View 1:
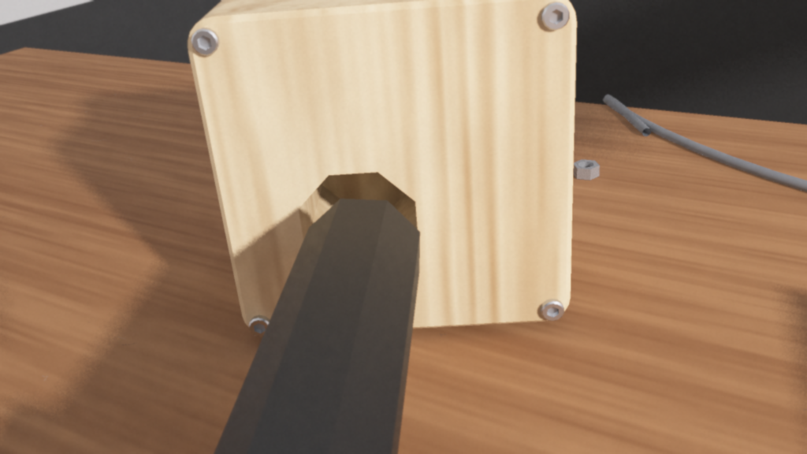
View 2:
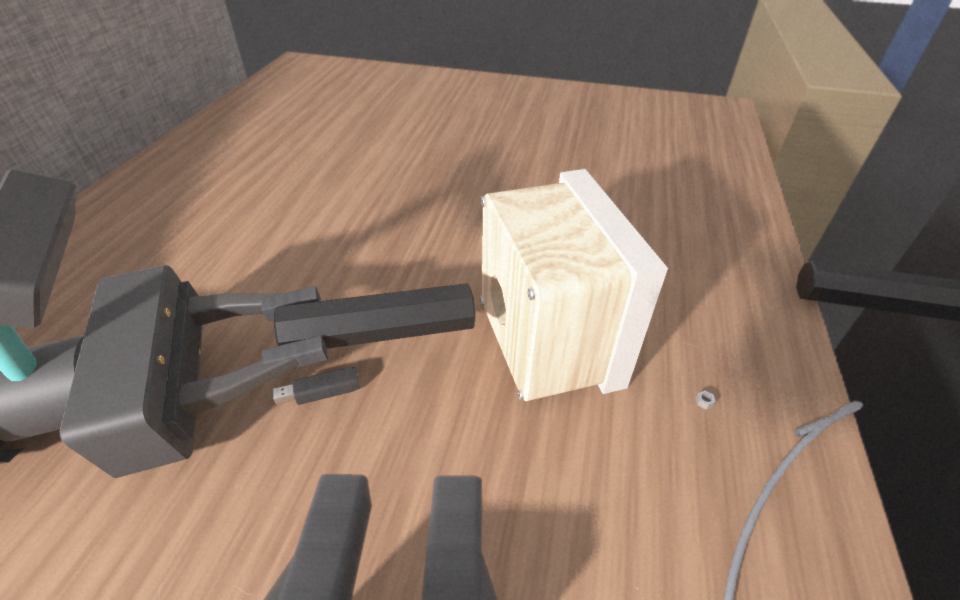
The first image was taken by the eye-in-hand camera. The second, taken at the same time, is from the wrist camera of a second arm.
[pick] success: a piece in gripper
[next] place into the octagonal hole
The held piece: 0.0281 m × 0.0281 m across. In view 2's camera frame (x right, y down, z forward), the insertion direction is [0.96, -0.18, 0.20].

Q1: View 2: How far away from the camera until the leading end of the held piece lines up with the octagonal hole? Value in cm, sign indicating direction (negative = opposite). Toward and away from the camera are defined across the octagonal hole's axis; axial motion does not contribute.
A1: +0.46

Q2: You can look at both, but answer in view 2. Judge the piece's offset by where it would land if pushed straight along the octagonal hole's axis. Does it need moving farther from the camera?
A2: Yes.

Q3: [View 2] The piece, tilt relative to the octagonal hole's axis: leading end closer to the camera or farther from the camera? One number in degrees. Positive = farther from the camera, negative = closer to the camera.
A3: -1
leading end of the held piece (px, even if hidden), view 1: (365, 247)
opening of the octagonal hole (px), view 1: (359, 226)
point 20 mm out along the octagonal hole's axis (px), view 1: (354, 262)
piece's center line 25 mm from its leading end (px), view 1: (351, 298)
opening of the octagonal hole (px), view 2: (497, 300)
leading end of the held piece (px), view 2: (471, 305)
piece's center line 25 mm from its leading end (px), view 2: (431, 310)
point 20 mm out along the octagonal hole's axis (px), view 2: (468, 306)
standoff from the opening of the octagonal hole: 1.88 cm
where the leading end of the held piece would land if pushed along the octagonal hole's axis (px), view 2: (499, 300)
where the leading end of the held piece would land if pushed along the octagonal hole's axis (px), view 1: (369, 215)
